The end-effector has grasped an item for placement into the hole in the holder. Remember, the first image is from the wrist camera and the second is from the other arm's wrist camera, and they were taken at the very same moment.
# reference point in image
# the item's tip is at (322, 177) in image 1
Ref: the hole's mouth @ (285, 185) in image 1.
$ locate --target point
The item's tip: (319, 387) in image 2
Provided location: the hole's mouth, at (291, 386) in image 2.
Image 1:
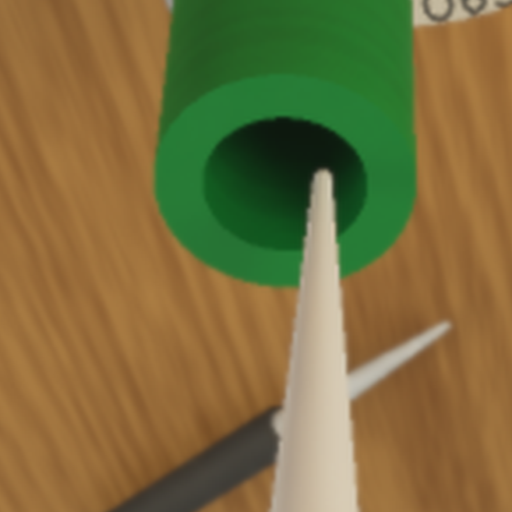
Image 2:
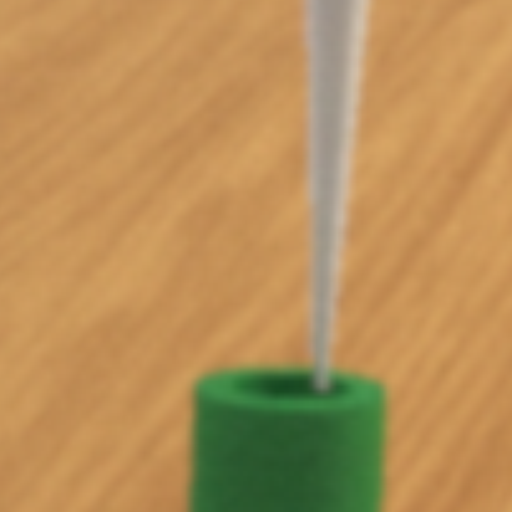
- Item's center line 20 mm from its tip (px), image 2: (327, 207)
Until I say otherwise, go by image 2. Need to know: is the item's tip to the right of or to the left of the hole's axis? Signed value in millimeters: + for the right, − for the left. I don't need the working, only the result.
3.2
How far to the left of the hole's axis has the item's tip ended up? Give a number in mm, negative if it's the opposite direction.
-3.2
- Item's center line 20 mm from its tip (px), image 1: (318, 336)
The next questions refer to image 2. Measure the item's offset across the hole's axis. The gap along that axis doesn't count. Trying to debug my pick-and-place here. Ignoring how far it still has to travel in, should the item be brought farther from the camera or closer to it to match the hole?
Farther
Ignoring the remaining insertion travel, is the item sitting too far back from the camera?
No.
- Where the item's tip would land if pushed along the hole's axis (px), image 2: (319, 388)
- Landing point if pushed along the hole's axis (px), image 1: (322, 176)
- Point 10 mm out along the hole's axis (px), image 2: (295, 297)
